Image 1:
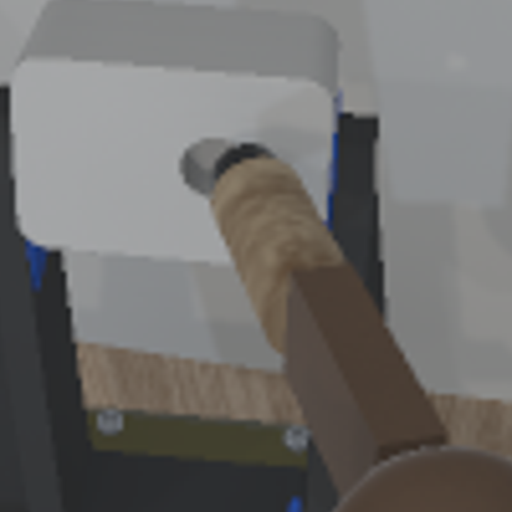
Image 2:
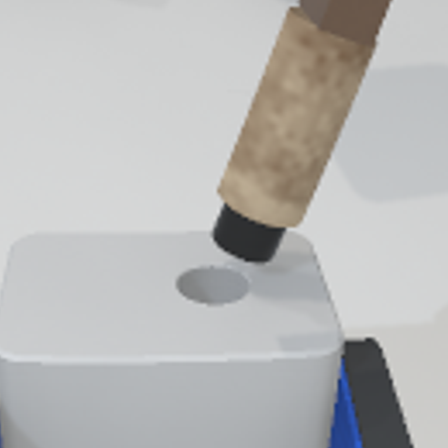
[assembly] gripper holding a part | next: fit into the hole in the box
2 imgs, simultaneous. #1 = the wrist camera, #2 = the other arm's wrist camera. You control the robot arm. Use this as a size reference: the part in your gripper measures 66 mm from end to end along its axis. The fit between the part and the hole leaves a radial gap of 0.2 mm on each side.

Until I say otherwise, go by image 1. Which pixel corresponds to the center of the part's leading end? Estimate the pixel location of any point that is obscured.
x=244, y=172
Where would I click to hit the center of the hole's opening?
x=216, y=170
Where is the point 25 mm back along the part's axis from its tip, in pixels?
x=311, y=307
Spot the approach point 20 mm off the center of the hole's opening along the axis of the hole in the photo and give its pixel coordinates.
x=196, y=281
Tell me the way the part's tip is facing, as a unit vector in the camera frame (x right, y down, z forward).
[-0.35, -0.43, 0.83]
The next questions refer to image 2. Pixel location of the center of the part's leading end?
x=242, y=246
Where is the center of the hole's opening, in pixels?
x=213, y=283
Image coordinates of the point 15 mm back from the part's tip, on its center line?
x=292, y=125
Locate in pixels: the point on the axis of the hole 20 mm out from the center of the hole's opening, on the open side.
x=219, y=116
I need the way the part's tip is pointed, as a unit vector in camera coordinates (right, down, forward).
[-0.32, 0.92, 0.23]
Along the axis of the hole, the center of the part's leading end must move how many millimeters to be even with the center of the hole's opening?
3 mm
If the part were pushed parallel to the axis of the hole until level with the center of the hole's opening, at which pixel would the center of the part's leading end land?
x=240, y=271
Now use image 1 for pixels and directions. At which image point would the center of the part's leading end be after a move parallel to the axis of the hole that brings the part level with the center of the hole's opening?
x=246, y=155
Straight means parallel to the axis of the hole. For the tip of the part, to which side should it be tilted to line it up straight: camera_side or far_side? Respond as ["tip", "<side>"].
["tip", "camera_side"]
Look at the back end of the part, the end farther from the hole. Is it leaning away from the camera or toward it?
Toward it
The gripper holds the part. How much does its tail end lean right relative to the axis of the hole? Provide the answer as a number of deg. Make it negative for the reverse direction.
19
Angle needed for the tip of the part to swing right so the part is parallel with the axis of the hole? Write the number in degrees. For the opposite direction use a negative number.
19
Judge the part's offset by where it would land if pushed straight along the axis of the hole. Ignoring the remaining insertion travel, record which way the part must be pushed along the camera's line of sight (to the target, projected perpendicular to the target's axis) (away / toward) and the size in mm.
Away, 3 mm
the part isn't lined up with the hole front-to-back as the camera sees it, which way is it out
forward, toward the camera
